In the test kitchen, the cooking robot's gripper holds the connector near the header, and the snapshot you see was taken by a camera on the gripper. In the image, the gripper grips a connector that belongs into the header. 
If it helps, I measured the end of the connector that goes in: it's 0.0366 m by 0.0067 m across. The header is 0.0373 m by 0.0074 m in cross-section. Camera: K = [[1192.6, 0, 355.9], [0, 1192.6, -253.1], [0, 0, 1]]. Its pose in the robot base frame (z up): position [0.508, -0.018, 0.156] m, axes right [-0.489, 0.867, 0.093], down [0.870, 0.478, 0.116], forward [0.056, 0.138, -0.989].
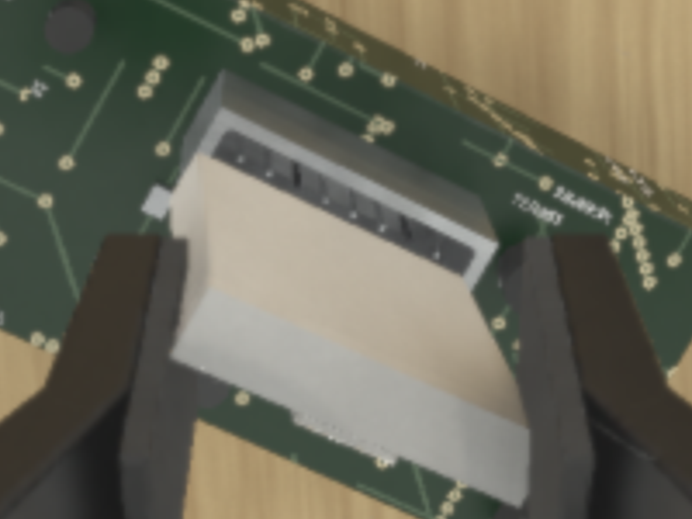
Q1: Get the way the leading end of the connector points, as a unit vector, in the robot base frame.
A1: [0.06, -0.08, -1.00]
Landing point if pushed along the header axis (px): x=313, y=183

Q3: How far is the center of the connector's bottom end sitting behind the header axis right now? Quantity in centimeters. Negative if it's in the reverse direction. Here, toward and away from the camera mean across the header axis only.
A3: -0.48

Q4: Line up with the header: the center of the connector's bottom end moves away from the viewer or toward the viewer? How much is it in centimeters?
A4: Away, 0.48 cm
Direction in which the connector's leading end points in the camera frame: [-0.19, -0.10, 0.98]

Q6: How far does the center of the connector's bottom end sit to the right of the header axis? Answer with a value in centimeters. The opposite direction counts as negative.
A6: -0.30

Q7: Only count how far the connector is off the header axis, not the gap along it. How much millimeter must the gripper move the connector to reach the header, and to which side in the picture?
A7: 3.0 mm to the right

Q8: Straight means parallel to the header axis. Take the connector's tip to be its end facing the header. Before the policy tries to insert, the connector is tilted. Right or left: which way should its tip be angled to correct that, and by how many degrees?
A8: Right, 5 degrees

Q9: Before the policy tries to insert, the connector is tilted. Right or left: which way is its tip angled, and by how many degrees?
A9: Left, 5 degrees

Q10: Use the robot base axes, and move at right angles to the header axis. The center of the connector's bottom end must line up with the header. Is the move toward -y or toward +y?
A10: +y

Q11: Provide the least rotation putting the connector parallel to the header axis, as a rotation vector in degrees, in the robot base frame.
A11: [4, 3, 0]
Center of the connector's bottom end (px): x=320, y=240
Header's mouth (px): x=341, y=214

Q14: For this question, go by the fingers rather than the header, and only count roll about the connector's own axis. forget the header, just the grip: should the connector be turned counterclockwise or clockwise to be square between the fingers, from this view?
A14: counterclockwise

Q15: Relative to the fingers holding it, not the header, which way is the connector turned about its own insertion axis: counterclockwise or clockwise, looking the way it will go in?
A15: Clockwise
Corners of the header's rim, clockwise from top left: x=227, y=126, x=478, y=250, x=450, y=298, x=198, y=176
